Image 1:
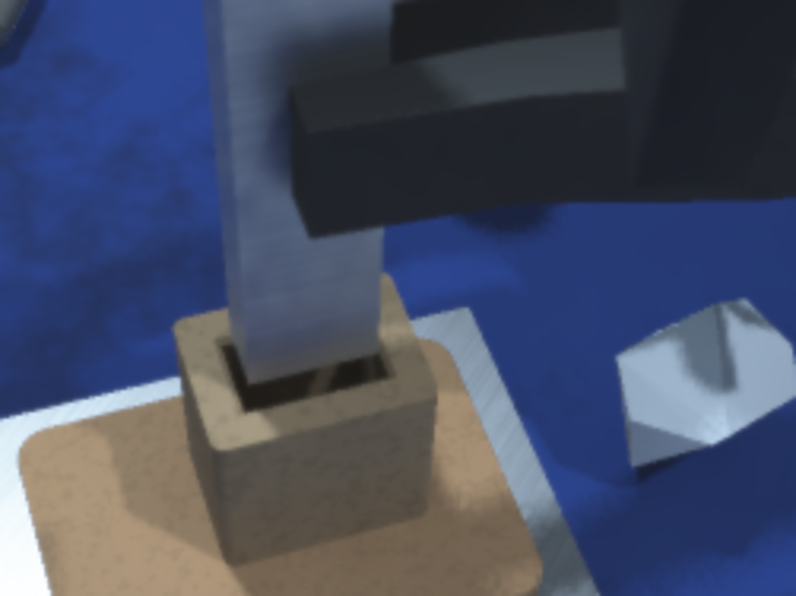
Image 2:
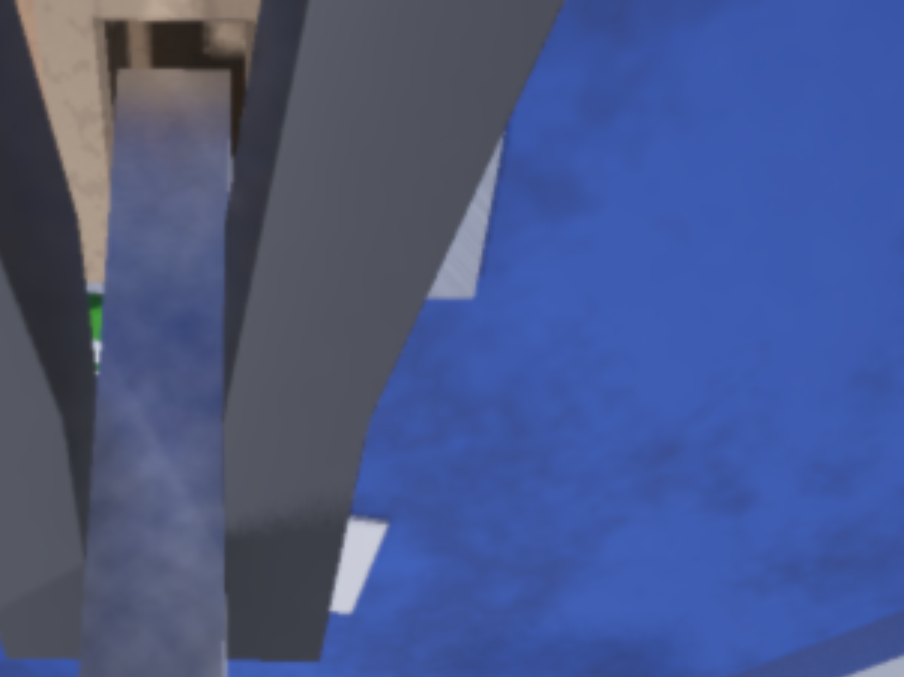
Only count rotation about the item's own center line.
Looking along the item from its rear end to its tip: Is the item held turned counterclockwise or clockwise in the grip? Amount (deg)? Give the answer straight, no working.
0°

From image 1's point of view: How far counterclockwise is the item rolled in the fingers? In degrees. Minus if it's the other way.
0

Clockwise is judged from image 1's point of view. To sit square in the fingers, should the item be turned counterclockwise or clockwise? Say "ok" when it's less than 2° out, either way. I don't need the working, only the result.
ok

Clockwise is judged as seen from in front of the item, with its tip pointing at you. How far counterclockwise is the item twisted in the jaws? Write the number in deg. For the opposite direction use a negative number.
0
